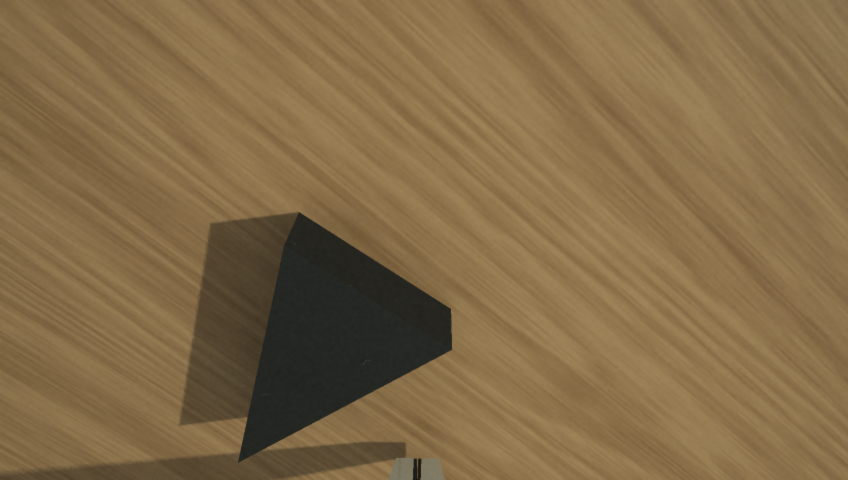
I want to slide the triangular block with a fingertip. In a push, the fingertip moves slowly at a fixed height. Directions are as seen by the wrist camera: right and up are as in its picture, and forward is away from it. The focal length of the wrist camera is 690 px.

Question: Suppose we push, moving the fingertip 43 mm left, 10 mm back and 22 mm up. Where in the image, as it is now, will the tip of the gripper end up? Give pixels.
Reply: (201, 372)

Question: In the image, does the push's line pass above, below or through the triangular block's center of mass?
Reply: Below it

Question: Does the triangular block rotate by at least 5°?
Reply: Yes
